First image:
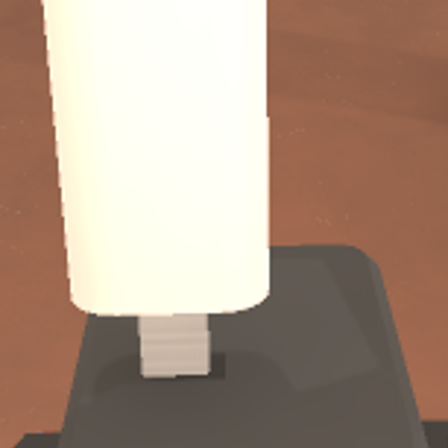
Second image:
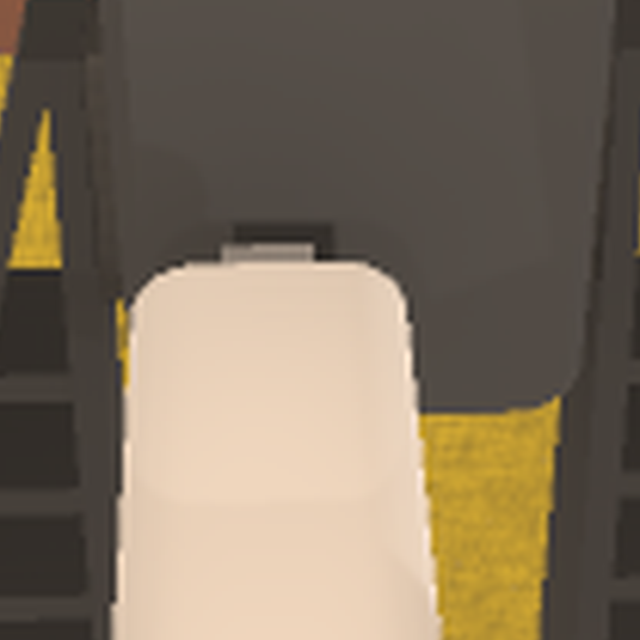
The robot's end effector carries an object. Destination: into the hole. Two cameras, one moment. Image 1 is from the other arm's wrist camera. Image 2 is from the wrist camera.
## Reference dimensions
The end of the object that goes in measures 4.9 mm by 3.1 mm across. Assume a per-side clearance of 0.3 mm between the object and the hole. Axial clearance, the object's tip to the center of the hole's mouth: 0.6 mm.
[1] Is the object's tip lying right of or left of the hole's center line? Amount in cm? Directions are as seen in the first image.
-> Left, 0.09 cm
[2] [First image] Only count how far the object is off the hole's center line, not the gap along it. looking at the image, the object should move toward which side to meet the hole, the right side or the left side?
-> the right side
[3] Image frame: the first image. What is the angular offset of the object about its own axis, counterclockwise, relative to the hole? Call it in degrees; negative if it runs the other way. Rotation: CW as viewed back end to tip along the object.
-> 0
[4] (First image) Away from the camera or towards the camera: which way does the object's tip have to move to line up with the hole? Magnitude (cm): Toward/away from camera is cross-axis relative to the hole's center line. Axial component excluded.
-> Away, 0.07 cm
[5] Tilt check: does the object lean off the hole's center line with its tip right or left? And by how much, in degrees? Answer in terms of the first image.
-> 0 deg
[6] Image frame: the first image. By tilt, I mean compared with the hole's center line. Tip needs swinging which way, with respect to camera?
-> Away from the camera.
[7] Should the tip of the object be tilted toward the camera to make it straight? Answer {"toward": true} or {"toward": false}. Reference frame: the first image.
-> {"toward": false}
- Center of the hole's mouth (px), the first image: (189, 366)
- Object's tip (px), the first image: (176, 365)
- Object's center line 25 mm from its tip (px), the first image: (159, 38)
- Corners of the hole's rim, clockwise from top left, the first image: (154, 354), (225, 352), (225, 378), (151, 380)
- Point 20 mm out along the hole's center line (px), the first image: (176, 120)
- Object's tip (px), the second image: (268, 266)
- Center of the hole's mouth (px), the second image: (284, 248)
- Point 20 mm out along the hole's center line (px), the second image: (293, 511)
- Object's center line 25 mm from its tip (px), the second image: (276, 588)
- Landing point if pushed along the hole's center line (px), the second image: (268, 259)
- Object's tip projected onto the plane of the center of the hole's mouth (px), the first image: (177, 371)
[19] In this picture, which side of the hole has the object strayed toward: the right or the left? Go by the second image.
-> It has strayed toward the left.
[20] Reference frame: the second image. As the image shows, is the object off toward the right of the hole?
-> No
